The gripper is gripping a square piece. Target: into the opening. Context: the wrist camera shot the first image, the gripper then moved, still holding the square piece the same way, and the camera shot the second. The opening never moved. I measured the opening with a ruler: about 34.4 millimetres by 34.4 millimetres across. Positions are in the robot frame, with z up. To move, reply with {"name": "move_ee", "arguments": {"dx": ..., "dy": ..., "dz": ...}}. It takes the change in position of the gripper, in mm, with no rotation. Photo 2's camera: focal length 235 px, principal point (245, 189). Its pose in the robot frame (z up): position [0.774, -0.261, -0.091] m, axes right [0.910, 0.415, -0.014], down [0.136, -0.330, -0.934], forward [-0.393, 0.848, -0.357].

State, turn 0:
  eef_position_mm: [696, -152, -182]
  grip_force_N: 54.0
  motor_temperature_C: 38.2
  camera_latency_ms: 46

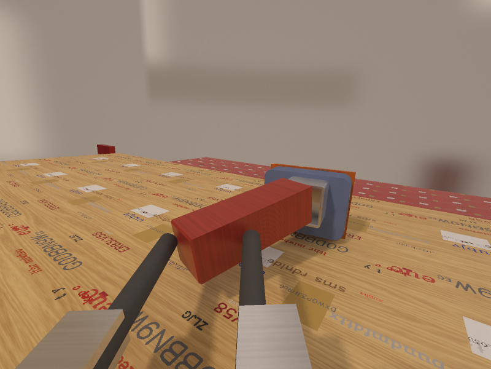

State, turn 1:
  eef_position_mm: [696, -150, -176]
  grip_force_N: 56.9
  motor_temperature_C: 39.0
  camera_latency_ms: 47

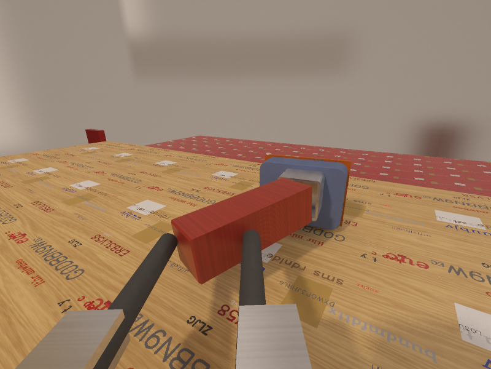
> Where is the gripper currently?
[696, -150, -176]

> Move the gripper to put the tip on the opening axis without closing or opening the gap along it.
{"name": "move_ee", "arguments": {"dx": -4, "dy": 0, "dz": -7}}

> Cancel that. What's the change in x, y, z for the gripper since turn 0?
[0, 2, 6]
